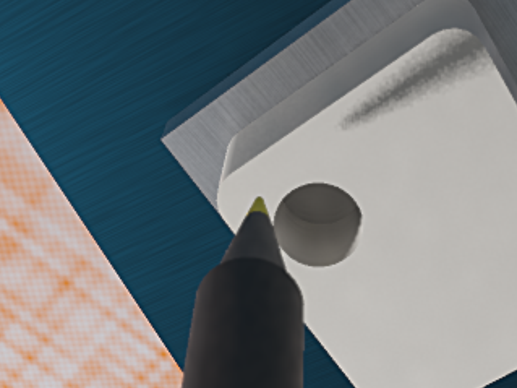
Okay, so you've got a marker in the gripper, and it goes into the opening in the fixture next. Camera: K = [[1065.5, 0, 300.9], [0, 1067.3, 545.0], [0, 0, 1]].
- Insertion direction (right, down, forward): [0.04, -0.68, 0.73]
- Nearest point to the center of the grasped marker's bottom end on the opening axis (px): (316, 252)
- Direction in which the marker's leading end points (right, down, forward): [0.01, -0.68, 0.73]
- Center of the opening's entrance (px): (318, 226)
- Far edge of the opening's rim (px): (313, 266)

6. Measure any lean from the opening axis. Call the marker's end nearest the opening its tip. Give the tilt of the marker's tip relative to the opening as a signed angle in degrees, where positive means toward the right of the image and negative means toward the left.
-2°

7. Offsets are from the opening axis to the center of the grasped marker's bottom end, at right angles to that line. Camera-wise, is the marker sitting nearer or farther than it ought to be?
nearer
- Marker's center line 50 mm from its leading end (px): (247, 336)
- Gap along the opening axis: 11.7 mm
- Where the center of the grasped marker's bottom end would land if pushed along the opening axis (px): (263, 176)
